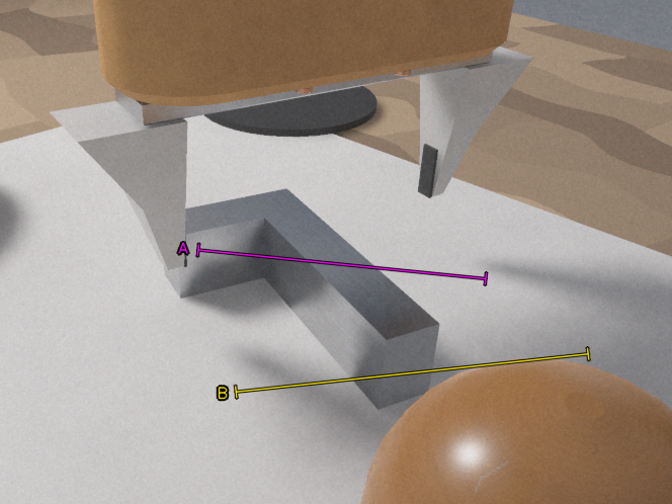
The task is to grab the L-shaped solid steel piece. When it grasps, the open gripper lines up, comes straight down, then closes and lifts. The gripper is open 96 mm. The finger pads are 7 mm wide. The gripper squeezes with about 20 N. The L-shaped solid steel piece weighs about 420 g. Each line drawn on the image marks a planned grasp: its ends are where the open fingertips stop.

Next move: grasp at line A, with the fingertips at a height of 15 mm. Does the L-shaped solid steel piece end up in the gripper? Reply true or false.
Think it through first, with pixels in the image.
Open fingertips: (198, 249) and (485, 278)
Way in: a finger hits the L-shaped solid steel piece at (191, 230).
Answer: false
